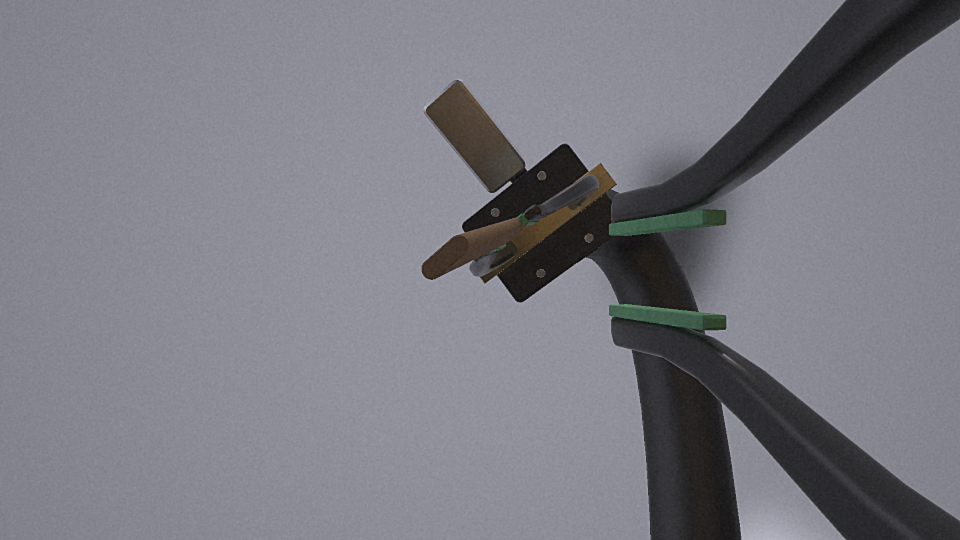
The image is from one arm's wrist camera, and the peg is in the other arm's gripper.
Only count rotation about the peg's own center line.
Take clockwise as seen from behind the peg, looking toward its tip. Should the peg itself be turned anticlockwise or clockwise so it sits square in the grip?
Anticlockwise
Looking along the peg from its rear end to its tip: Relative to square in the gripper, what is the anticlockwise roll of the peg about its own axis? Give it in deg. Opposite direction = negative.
-2.4
